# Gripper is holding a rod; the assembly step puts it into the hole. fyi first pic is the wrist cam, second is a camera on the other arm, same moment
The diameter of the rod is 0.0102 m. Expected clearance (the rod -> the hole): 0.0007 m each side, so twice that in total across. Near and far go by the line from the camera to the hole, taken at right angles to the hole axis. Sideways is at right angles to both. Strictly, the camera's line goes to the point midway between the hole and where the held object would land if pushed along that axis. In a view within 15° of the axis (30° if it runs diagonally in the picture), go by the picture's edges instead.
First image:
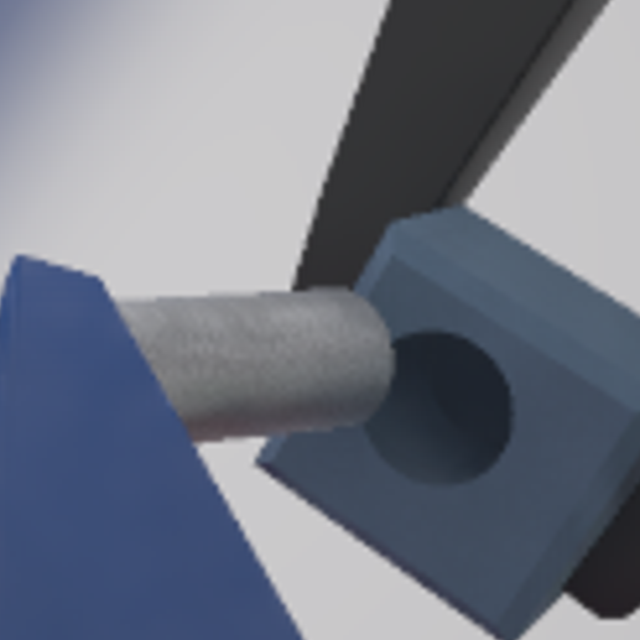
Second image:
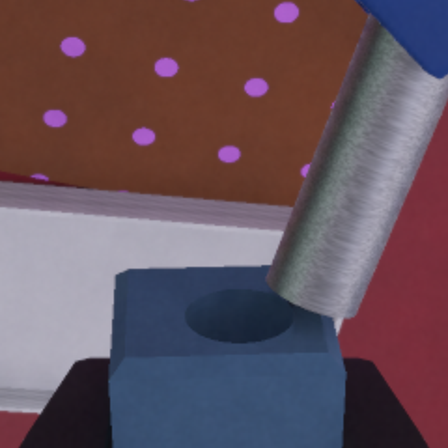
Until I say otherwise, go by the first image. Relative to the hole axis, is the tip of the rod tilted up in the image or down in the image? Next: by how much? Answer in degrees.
Down, 13°
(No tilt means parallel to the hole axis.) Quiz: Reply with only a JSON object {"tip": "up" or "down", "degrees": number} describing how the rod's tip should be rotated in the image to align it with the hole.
{"tip": "up", "degrees": 13}
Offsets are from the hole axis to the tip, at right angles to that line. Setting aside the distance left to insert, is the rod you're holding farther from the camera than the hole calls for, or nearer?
Farther
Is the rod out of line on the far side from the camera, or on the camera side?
On the far side from the camera, 4.0 mm.
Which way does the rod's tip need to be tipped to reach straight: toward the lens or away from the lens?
Away from the lens, by 18°.
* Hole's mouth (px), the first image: [435, 408]
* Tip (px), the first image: [339, 357]
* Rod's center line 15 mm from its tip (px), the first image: [189, 370]
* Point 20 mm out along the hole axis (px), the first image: [335, 463]
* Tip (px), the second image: [311, 295]
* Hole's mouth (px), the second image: [239, 315]
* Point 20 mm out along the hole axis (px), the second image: [239, 134]
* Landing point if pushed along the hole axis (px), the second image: [310, 312]
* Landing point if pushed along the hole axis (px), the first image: [349, 353]
